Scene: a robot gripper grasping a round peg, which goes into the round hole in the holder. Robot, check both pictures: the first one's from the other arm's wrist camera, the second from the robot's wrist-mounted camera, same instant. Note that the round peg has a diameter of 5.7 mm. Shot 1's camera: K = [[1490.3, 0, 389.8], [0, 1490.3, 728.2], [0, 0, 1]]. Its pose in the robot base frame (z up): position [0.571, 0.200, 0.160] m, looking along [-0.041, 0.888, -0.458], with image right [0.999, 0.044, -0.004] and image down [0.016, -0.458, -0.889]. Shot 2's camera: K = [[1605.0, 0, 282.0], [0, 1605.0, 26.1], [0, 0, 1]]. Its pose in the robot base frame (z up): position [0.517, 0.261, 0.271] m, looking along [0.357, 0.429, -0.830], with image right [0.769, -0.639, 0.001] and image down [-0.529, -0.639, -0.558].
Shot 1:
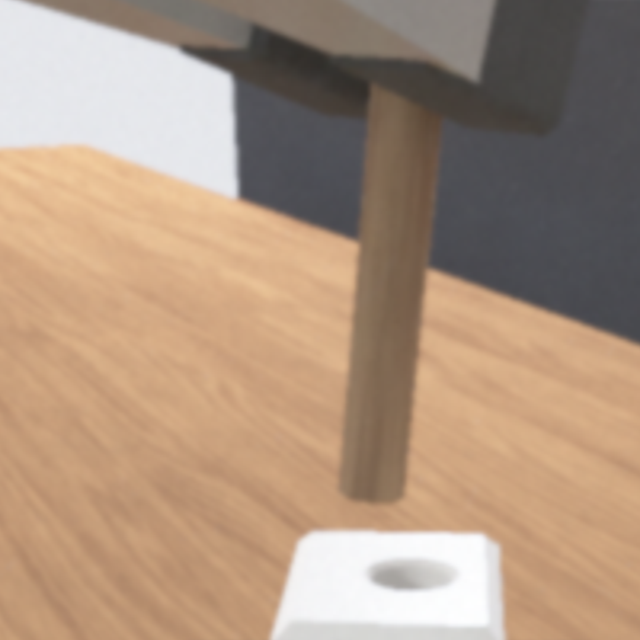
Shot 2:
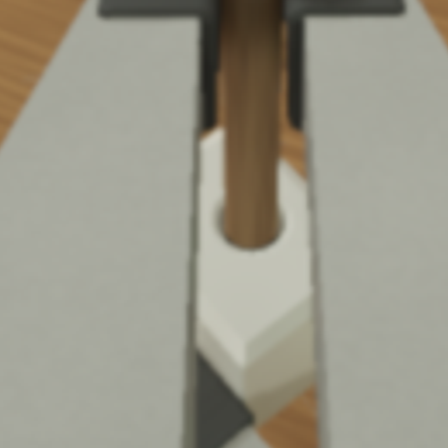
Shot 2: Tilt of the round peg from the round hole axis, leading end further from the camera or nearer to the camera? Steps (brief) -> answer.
Leading end at [251, 227]
30 mm back along its center line: [251, 39]
If it were straight, that would be at [249, 73]
The difference has a component of 34.9 px further from the camera
At about 9.29 px/mm, that's 34.9 / 9.29 = 3.8 mm
Its back end leans asin(3.8 / 30) = 7° that way, so its leading end points nearer to the camera
So: nearer
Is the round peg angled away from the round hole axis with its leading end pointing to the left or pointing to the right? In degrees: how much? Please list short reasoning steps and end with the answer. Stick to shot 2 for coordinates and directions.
Leading end at [251, 227]
30 mm back along its center line: [251, 39]
If it were straight, that would be at [249, 73]
The difference has a component of 2.8 px to the right
At about 11.1 px/mm, that's 2.8 / 11.1 = 0.3 mm
Its back end leans asin(0.3 / 30) = 1° that way, so its leading end points to the left
So: 1° left
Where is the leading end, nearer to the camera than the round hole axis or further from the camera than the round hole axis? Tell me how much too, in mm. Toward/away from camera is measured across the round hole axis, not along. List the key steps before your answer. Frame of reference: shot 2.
Shot 2: leading end at [251, 227], round hole at [252, 218]
Shot 1: leading end at [370, 496], round hole at [412, 573]
Let g be the gap along the axis, d the offset away from shot 2's camera, and s the offset to the right in shot 2
s ≈ -0.1 mm
In shot 2 it looks -0.9 mm out along the axis: 0.46 g + 0.89 d = -0.9
In shot 1 it looks 6.5 mm out along the axis: 0.93 g + 0.28 d - 0.23 s = 6.5
Solving: g = 8.6 mm, d = -5.5 mm
So: 5.5 mm nearer
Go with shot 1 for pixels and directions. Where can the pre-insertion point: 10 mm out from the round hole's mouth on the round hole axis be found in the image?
[414, 467]
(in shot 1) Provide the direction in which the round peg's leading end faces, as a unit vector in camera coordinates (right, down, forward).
[-0.09, 0.92, 0.38]
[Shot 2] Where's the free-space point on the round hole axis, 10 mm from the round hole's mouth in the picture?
[251, 174]
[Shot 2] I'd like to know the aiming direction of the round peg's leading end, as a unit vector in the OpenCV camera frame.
[-0.02, 0.66, 0.75]
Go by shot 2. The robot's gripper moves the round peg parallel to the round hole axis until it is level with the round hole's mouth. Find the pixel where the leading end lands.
[251, 264]
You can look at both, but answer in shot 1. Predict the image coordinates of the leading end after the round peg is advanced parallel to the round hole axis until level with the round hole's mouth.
[370, 590]
